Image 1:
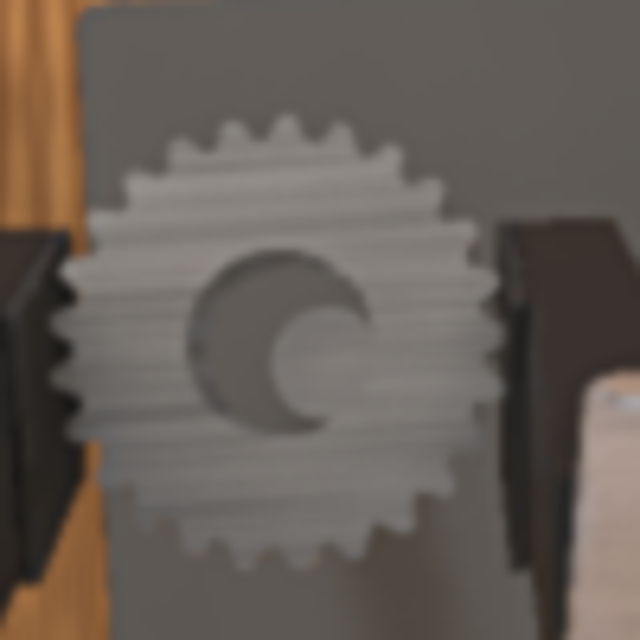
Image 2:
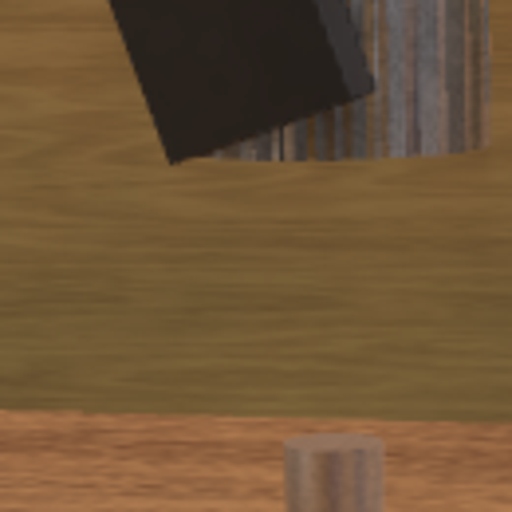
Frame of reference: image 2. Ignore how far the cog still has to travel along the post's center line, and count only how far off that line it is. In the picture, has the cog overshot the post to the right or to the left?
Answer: It has overshot to the right.
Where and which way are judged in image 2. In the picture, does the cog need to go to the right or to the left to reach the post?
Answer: It needs to go to the left.
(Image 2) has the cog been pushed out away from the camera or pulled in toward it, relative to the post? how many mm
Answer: pushed out away from the camera, 1.2 mm
